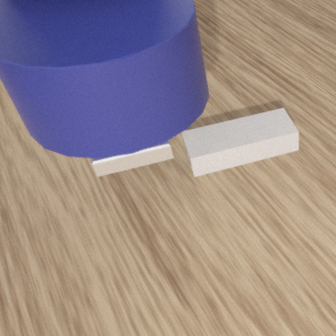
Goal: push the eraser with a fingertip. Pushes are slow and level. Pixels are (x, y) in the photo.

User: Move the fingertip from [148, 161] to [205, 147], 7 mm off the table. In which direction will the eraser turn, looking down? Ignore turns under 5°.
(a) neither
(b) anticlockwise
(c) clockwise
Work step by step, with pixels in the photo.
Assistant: In the photo, it goes mostly right.
The center of mass is at [240, 141].
The push's line passes through the center of mass.
Pushing right, through the center of mass, slides it with almost no turn.
Answer: a
